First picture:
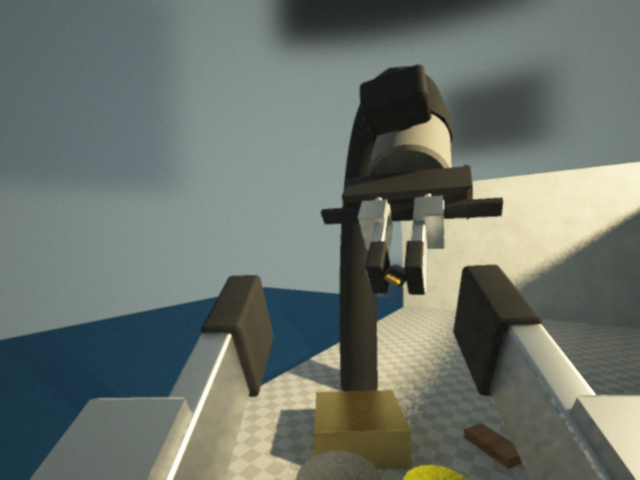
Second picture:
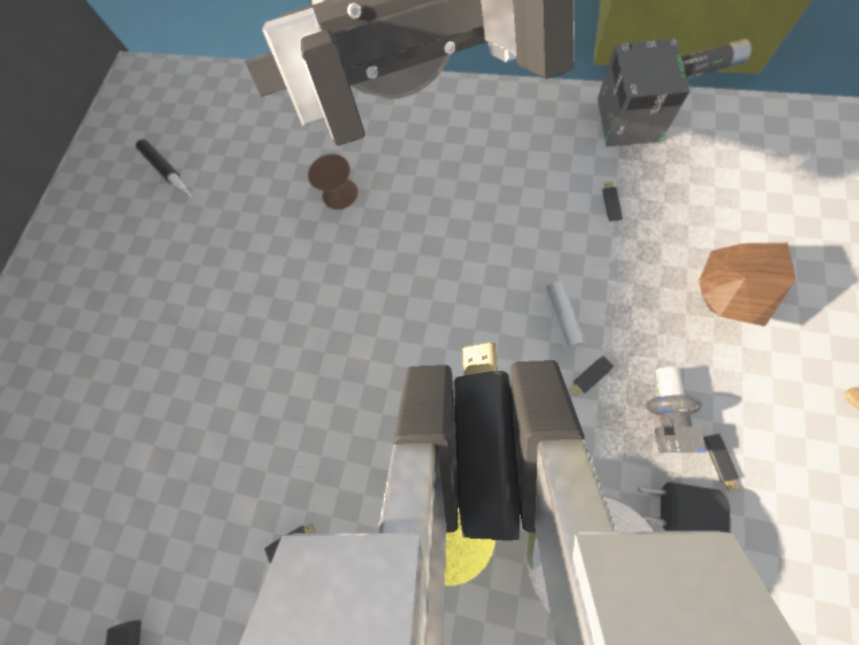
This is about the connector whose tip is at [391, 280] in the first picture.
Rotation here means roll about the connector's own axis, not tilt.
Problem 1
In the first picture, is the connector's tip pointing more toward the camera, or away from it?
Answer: toward
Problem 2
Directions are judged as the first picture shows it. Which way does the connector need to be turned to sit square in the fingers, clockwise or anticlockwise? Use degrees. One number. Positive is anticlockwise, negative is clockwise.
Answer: 27
